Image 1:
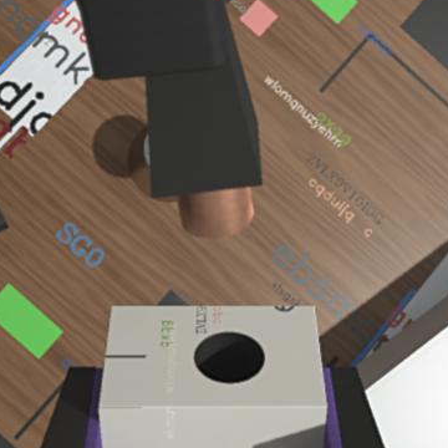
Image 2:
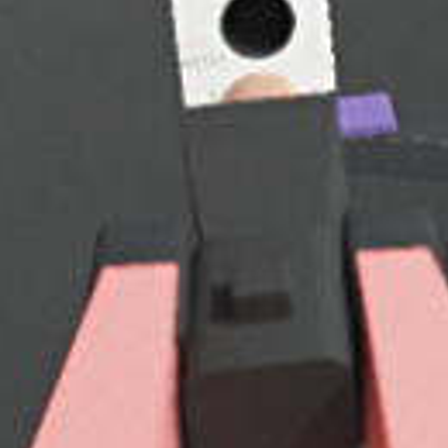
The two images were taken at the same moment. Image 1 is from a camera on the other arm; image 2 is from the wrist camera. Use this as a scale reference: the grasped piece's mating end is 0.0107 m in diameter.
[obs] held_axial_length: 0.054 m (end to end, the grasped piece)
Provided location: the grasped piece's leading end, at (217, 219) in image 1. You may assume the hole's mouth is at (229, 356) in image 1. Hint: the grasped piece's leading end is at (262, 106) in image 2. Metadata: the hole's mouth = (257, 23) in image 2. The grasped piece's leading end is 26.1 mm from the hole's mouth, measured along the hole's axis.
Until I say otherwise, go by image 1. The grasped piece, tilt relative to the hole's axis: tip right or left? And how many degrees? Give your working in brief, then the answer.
Tip at (217, 219)
20 mm back along its center line: (197, 97)
If it were straight, that would be at (218, 102)
The difference has a component of 20.7 px left
At about 7.35 px/mm, that's 20.7 / 7.35 = 2.8 mm
Its back end leans asin(2.8 / 20) = 8° that way, so its tip points right
Answer: Right, 8°
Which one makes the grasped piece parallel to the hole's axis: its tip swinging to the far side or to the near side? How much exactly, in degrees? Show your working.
If it were straight, the grasped piece would be seen about 52° from end-on
It's seen about 58° from end-on
Its back end leans 58 - 52 = 6° to the far side, so its tip points to the near side
Answer: Far side, 6°
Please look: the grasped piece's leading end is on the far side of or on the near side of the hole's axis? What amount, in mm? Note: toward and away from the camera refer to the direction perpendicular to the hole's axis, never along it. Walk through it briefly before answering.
Image 1: tip at (217, 219), hole at (229, 356)
Image 2: tip at (262, 106), hole at (257, 23)
Let g be the gap along the axis, d the offset away from image 1's camera, and s the offset to the right in image 1
s ≈ -2.0 mm
In image 1 it looks 19.8 mm out along the axis: 0.7 g + 0.72 d + 0.01 s = 19.8
In image 2 it looks -2.5 mm across the axis (right is positive): -0.98 d + 0.18 s = -2.5
Solving: g = 26.1 mm, d = 2.2 mm
Answer: Far side, 2.2 mm
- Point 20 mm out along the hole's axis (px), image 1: (230, 261)
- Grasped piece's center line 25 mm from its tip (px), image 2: (266, 226)
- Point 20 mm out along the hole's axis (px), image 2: (272, 72)
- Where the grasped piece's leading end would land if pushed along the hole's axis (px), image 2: (244, 37)
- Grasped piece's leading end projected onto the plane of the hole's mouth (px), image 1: (217, 346)
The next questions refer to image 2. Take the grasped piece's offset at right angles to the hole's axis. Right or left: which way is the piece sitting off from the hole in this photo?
left
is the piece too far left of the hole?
yes
